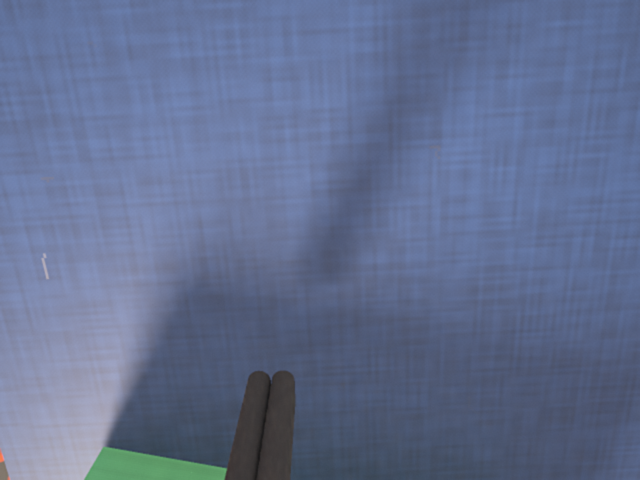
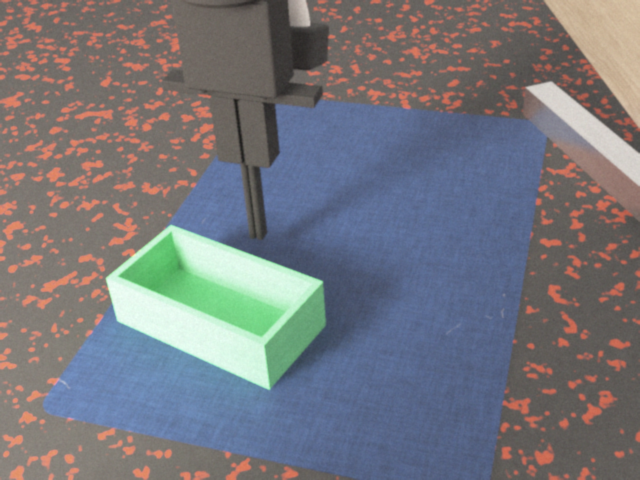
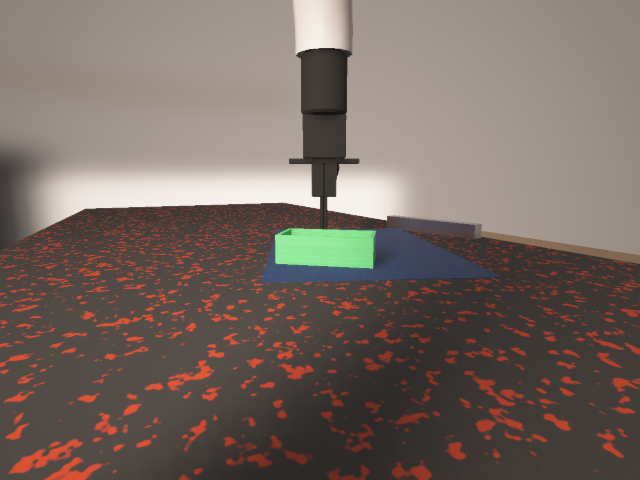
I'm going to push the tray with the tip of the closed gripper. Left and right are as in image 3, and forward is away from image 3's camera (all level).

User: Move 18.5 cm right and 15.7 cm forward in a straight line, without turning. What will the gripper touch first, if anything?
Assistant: The steel bar
